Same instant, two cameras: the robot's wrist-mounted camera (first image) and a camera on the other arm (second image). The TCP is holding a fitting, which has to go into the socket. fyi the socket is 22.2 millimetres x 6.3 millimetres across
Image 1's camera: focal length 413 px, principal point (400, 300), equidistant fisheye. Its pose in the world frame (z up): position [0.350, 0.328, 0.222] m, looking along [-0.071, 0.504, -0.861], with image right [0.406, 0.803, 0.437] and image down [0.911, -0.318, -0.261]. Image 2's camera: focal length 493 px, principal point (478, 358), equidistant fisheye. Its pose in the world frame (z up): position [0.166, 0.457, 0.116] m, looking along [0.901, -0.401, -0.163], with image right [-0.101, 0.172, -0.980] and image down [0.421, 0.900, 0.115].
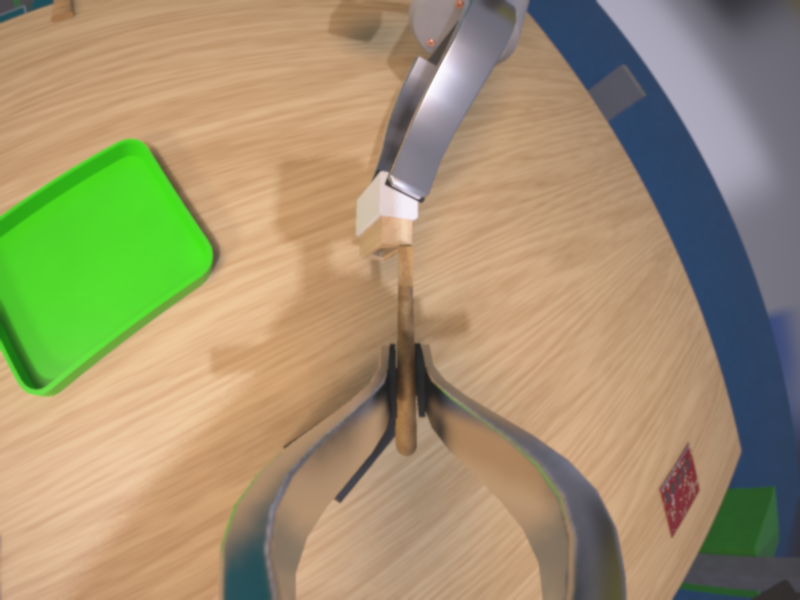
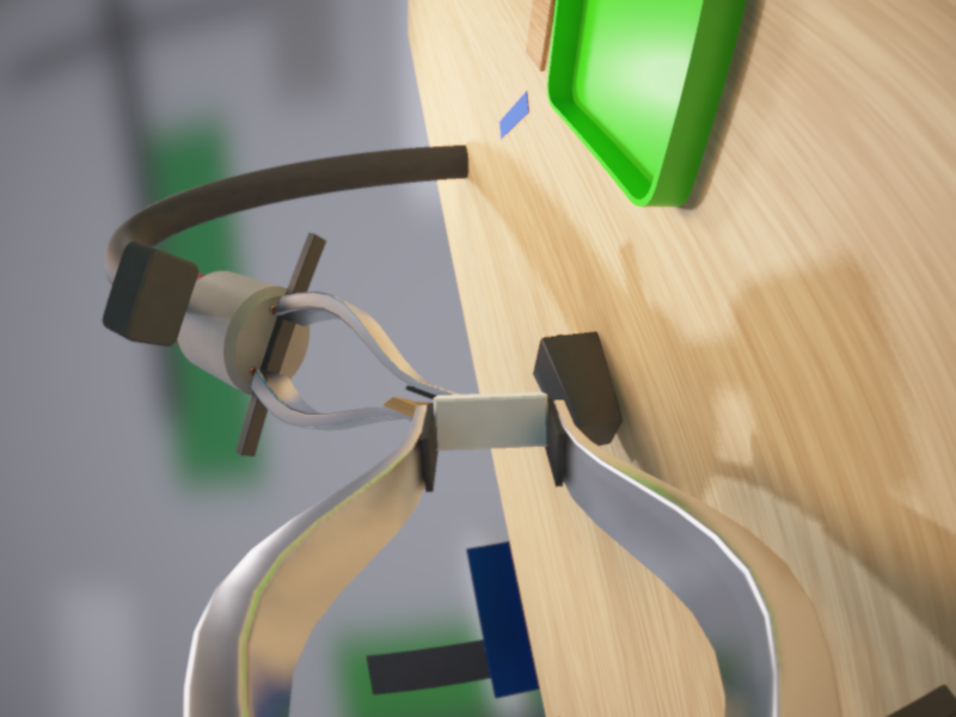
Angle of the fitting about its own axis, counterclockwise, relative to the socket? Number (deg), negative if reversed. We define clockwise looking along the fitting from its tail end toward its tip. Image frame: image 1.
+20.8
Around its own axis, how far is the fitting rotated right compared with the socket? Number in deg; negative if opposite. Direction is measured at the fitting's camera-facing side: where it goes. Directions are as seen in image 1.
-20.8
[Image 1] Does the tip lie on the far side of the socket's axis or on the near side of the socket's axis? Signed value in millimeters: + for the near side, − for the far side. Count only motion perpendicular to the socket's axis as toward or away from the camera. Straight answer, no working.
+27.8
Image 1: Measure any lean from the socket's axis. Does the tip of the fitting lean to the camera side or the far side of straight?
It leans to the camera side, by 17.2°.
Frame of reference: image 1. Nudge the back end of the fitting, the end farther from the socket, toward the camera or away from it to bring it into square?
Toward the camera
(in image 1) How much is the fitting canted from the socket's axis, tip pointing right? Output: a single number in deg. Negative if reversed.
-1.4
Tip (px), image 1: (405, 245)
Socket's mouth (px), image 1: (383, 252)
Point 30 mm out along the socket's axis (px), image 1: (382, 331)
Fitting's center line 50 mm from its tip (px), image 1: (406, 392)
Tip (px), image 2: (404, 407)
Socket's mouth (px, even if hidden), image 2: (489, 414)
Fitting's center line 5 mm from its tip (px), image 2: (410, 408)
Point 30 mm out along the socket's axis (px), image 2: (487, 406)
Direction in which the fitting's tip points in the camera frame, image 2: [-0.27, -0.13, -0.95]
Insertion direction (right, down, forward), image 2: [0.00, -0.02, -1.00]
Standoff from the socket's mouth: 4.0 mm
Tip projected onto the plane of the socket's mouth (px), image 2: (402, 408)
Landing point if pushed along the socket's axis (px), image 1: (405, 233)
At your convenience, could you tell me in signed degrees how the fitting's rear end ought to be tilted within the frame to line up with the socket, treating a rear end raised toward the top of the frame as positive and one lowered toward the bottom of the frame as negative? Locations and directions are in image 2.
+6.7°
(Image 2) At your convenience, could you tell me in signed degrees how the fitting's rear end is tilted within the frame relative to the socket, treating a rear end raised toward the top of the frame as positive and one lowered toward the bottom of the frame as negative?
-6.7°
